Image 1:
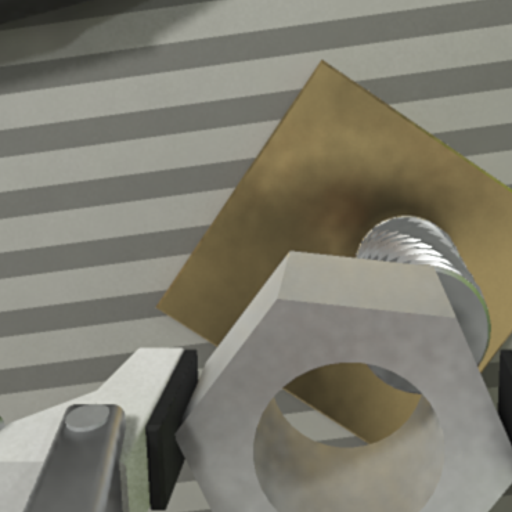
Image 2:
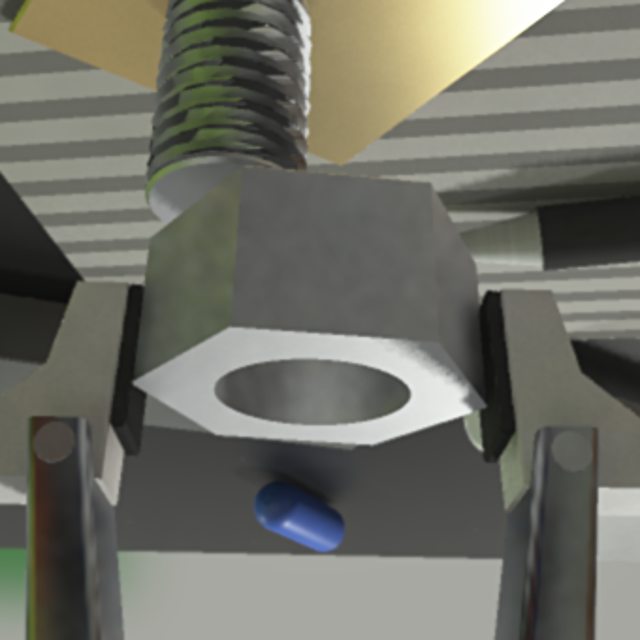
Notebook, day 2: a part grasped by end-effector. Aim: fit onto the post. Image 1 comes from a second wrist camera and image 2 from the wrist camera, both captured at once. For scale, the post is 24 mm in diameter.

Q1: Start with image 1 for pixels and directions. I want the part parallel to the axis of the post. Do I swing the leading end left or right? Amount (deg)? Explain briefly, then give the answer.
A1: Leading end at x=347, y=375
20 mm back along its center line: x=349, y=451
If it were straight, that would be at x=347, y=450
The difference has a component of 1.9 px right
At about 7.85 px/mm, that's 1.9 / 7.85 = 0.2 mm
Its tail end leans asin(0.2 / 20) = 1° that way, so its leading end points left
Final answer: 1° right

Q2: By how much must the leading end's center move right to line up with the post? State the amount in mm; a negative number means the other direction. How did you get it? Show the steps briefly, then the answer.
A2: Leading end at x=347, y=375, post at x=424, y=332
Gap along the axis ≈ 8.8 mm
Pushed straight on, it lands at x=347, y=351
Its miss has a component of 78.2 px left
Scale that way ≈ 5.86 px/mm
Offset = 78.2 / 5.86 = 13.3 mm
Final answer: 13.3

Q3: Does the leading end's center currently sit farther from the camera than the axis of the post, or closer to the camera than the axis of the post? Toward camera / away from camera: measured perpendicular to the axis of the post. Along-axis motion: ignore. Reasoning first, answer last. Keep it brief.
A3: Image 1: leading end at x=347, y=375, post at x=424, y=332
Image 2: leading end at x=316, y=249, post at x=225, y=205
Let g be the gap along the axis, d the offset away from image 1's camera, and s the offset to the right in image 1
s ≈ -13.3 mm
In image 1 it looks 3.4 mm out along the axis: 0.41 g + 0.9 d + 0.13 s = 3.4
In image 2 it looks 5.1 mm out along the axis: 0.86 g - 0.5 d + 0.12 s = 5.1
Solving: g = 8.8 mm, d = 1.7 mm
Final answer: farther

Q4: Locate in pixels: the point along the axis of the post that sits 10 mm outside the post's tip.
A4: x=431, y=358

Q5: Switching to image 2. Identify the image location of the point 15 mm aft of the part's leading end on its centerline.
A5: x=313, y=354

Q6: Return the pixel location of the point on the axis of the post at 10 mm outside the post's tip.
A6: x=221, y=267

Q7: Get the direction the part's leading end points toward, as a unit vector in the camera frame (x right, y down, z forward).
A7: [0.03, -0.86, 0.51]

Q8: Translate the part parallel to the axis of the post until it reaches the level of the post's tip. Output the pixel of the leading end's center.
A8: x=316, y=194

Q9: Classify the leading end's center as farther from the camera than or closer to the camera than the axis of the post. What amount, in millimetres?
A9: 4.0 mm closer

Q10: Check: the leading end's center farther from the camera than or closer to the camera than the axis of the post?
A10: closer
